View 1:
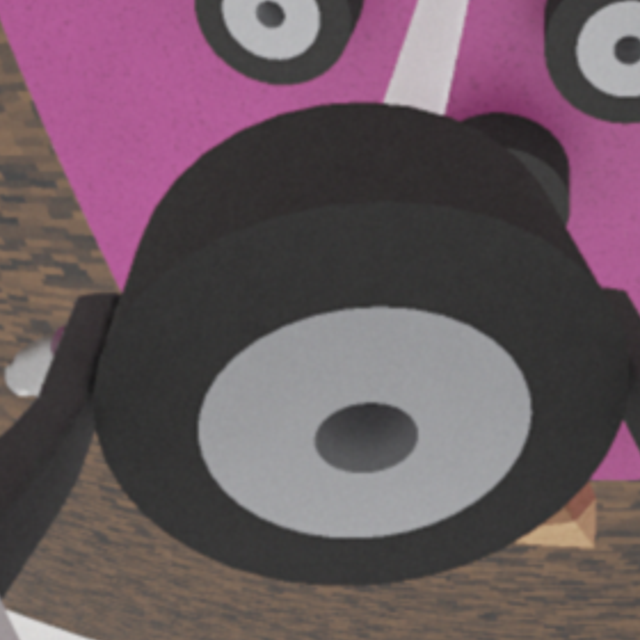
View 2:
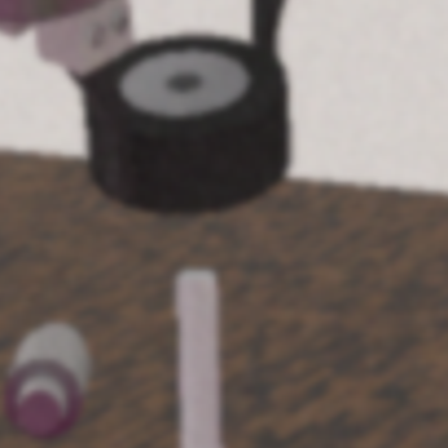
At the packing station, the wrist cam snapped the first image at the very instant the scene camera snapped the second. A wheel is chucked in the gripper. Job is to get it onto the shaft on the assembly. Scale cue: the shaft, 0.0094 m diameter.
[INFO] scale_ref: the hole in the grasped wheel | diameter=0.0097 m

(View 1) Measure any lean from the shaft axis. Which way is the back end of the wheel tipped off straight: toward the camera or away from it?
The back end is tipped toward the camera.
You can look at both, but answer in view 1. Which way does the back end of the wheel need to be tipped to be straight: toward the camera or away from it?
The back end needs to be tipped away from the camera.
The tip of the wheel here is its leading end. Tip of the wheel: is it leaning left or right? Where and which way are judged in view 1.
Left.
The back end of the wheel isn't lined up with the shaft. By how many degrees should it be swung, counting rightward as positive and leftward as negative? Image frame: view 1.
-14°
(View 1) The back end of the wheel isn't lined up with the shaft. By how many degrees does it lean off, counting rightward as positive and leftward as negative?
+14°
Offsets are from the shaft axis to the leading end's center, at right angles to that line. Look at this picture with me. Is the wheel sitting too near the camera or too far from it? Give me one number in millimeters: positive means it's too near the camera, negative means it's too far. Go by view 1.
-2 mm
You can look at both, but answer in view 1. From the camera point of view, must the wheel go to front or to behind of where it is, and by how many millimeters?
To front, 2 mm
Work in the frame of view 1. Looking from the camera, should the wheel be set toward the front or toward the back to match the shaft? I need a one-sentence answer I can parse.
It should be set toward the front.
